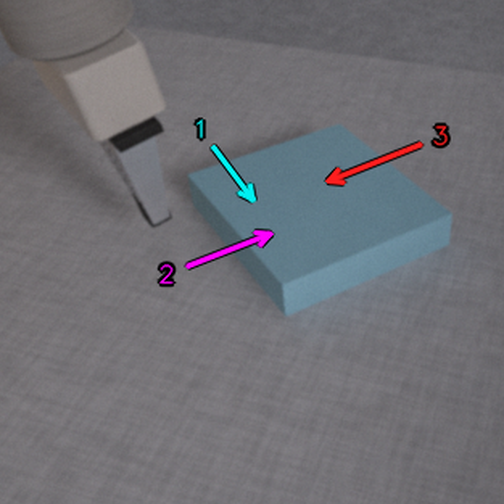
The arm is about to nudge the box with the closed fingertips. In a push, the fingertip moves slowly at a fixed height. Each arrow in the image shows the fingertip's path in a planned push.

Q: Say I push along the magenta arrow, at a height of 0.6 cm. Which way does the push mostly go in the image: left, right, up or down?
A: right

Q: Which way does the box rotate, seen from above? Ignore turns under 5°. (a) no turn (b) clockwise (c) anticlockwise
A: a
